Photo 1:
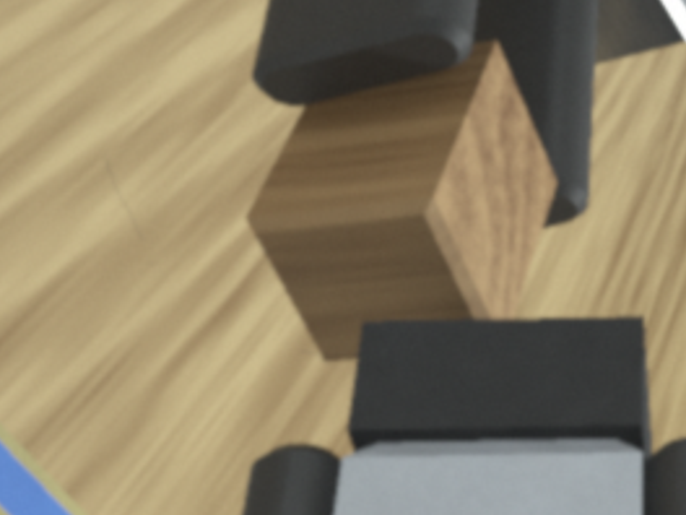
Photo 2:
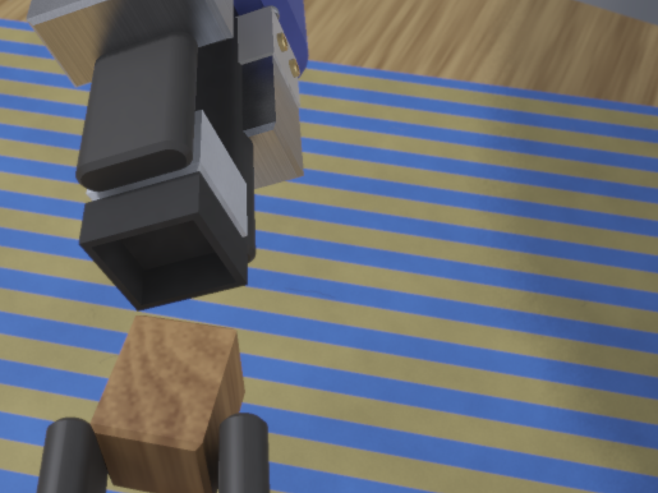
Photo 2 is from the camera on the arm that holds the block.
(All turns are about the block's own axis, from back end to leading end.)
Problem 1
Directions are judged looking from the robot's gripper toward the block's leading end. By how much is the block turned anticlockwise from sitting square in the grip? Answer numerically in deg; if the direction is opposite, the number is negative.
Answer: 3.2
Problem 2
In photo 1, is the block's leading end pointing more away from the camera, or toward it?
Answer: toward
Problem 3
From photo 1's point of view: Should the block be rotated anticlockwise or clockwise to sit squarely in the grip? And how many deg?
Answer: 3.2 degrees anticlockwise
